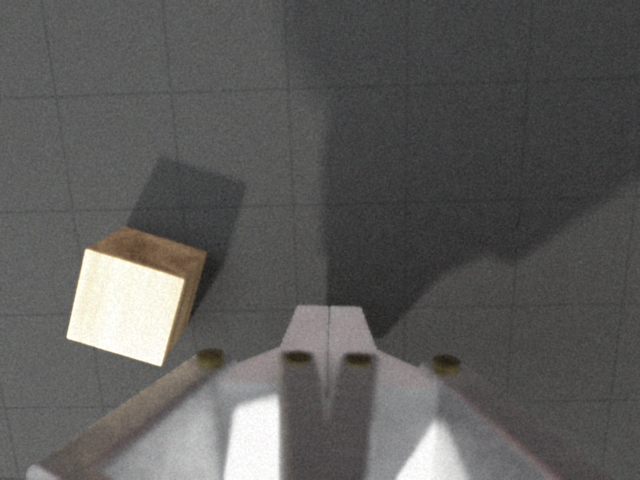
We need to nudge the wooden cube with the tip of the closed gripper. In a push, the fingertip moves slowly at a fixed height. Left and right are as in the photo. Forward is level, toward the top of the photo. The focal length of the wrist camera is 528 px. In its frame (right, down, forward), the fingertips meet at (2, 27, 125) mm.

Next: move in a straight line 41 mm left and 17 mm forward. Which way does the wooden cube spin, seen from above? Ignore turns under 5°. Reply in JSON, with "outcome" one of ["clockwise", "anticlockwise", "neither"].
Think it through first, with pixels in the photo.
The push goes from (328, 353) to (151, 284).
In the photo, it goes mostly left.
The center of mass is at (141, 292). Projected to the push's height, it's at (138, 295).
The push's line passes above the center of mass.
Pushing left, above the center of mass, turns it counterclockwise.
Answer: {"outcome": "anticlockwise"}
